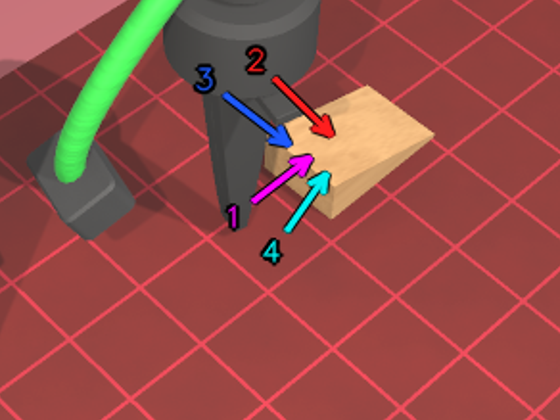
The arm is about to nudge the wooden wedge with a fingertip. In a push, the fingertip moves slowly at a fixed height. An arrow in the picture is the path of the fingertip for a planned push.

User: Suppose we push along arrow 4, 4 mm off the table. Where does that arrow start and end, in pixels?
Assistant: From (287, 229) to (325, 174)

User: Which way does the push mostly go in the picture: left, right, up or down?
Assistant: up

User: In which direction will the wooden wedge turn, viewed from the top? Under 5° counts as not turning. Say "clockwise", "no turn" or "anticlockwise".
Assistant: no turn
